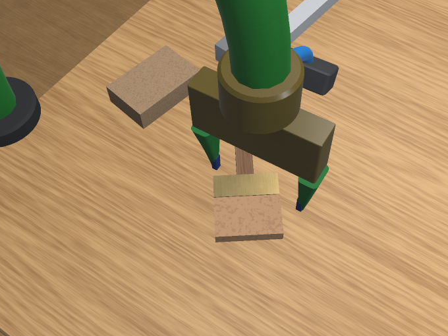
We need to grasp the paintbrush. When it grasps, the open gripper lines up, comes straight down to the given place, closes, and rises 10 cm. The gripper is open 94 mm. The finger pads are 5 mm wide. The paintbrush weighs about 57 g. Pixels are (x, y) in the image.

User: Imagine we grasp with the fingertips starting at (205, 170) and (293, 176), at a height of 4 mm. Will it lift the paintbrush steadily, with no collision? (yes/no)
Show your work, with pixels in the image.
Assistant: Way in: clear.
The fingers overlap it by 8 mm from their tips.
Width at the pads: 43 mm
Once gripped, the pads press on it about 10° from head-on.
Weight: about 57 g
Center of mass: (245, 180), 11 mm horizontally from the middle of where it's gripped
The pads can hold that.
Answer: yes
